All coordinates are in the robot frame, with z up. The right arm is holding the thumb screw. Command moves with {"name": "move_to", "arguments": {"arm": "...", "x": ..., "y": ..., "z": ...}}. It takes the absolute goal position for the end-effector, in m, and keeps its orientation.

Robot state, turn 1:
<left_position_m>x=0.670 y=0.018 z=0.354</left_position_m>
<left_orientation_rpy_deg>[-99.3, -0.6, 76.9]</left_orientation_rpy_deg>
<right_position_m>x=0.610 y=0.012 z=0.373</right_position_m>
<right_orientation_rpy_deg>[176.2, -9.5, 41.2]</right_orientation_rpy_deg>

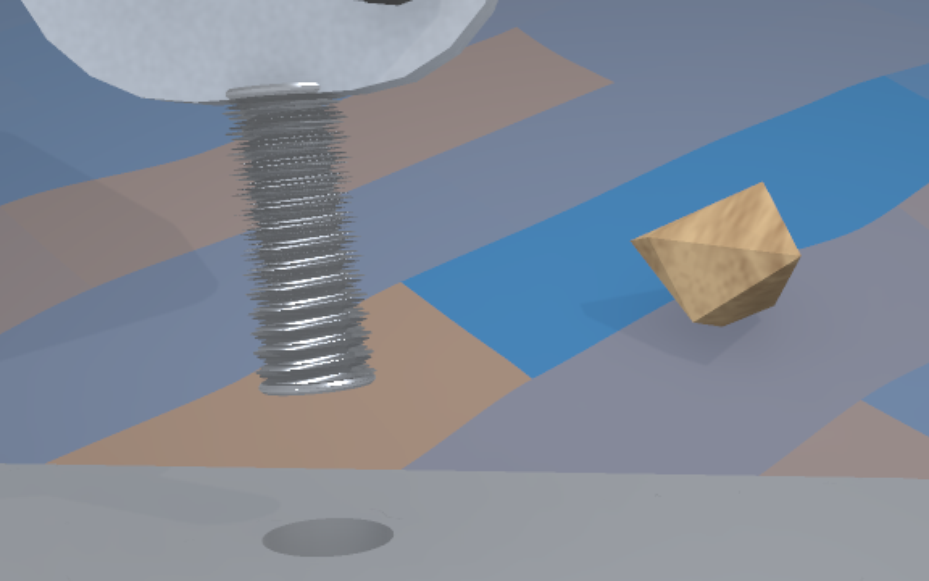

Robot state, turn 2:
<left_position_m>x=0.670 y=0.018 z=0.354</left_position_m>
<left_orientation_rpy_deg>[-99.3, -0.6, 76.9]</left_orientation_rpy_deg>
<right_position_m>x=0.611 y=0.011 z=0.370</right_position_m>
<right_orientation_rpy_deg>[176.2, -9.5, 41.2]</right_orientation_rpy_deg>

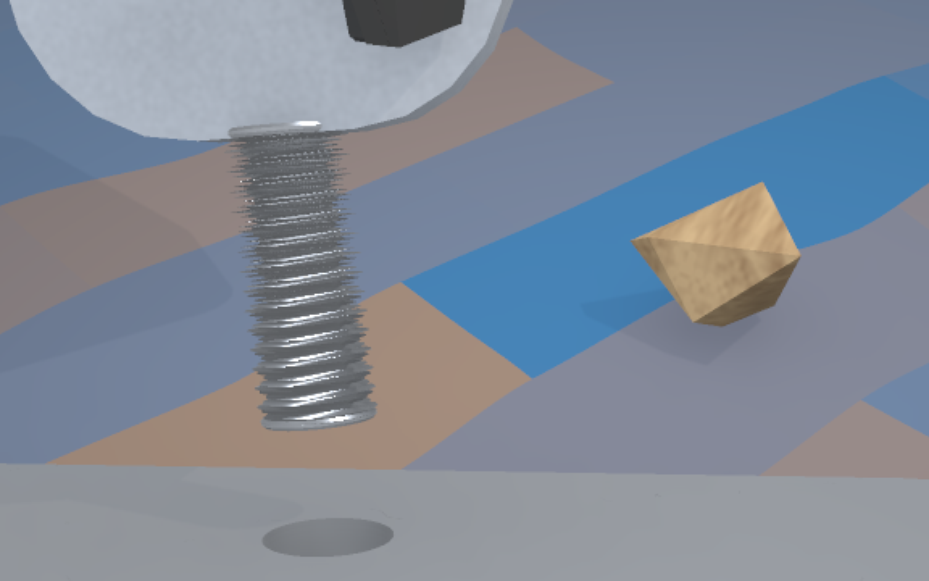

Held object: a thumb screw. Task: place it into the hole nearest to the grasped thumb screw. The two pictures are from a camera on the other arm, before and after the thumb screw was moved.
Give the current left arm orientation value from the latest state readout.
[-99.3, -0.6, 76.9]
